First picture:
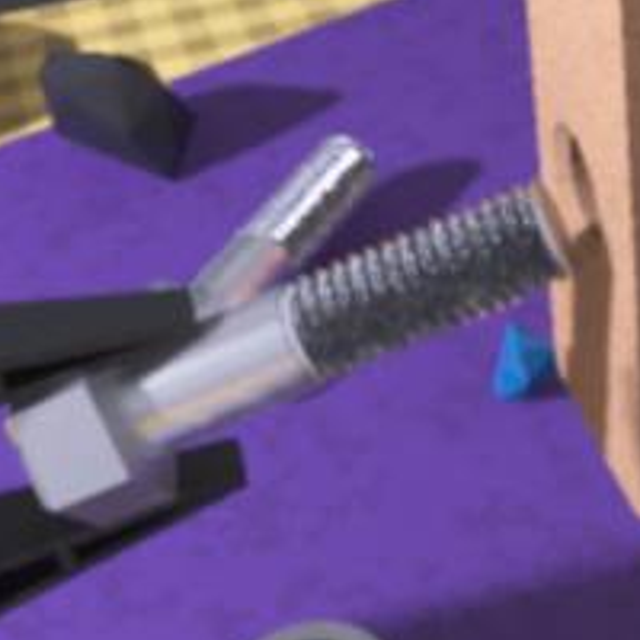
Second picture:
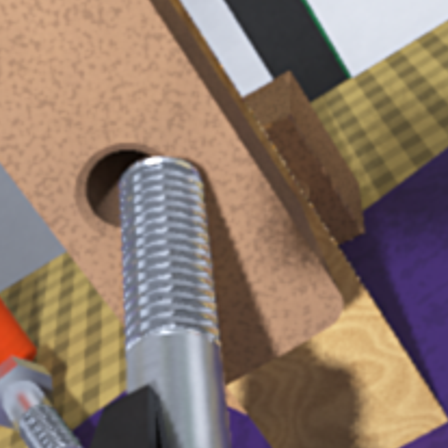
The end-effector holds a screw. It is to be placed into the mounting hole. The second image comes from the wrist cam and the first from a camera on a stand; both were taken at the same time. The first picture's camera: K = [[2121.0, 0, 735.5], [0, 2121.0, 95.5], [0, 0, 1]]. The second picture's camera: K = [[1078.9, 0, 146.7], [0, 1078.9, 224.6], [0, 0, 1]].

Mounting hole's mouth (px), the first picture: [575, 189]
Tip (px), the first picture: [557, 226]
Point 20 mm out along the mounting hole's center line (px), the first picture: [443, 224]
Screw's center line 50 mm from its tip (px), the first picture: [239, 362]
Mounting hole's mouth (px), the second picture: [128, 193]
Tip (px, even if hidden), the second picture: [161, 184]
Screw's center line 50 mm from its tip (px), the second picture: [177, 413]
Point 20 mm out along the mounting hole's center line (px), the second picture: [130, 235]
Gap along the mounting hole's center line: 5.3 mm
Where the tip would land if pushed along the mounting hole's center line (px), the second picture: [159, 174]
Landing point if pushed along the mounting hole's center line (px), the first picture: [592, 216]
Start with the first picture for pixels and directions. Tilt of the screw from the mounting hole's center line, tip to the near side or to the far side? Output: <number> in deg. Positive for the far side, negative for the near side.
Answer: -22
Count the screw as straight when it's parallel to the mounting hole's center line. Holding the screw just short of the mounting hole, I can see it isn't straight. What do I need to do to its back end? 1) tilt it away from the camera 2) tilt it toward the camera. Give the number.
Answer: 2
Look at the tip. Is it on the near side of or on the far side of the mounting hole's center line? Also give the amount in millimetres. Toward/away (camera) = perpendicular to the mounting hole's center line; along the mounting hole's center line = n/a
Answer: Near side, 5.6 mm
